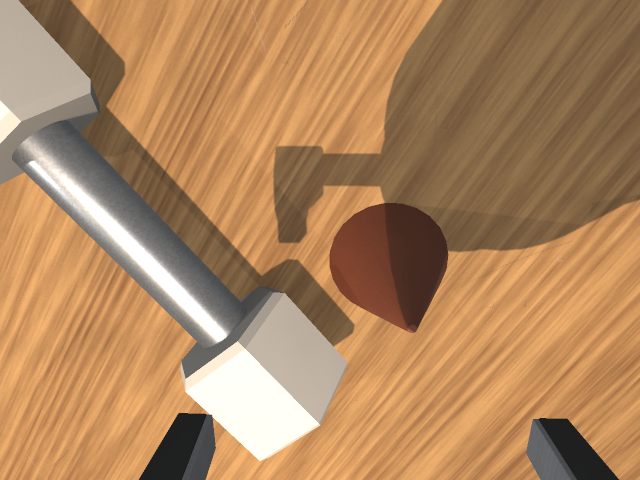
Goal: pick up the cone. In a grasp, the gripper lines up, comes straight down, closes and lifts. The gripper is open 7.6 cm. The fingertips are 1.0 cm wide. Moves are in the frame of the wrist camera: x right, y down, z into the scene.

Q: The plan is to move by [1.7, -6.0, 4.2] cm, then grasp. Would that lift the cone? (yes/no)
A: no
